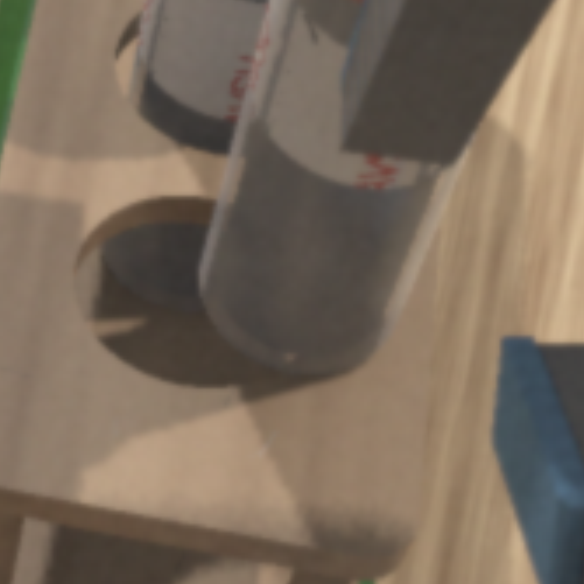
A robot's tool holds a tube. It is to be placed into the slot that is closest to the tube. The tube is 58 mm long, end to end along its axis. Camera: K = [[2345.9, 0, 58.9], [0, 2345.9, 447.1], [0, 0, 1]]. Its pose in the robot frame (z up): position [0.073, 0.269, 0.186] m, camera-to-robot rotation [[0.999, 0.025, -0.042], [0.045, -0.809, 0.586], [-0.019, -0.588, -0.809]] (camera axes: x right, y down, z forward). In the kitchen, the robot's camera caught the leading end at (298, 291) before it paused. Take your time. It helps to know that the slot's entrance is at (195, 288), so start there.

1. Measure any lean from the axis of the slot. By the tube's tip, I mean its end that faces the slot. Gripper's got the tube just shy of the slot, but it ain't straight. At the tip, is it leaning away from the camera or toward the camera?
Away
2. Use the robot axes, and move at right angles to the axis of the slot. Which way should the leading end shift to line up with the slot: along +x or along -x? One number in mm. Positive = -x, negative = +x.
8.7
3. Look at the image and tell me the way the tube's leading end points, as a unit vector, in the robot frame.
[-0.11, 0.14, -0.98]
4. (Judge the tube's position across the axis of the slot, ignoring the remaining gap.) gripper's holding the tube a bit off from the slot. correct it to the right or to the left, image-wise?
to the left
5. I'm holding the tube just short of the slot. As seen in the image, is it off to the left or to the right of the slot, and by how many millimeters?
To the right, 8.5 mm
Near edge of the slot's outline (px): (166, 382)
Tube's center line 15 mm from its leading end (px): (332, 193)
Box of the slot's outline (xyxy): [73, 195, 316, 387]
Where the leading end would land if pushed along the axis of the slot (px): (296, 299)
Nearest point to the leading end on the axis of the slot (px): (197, 281)
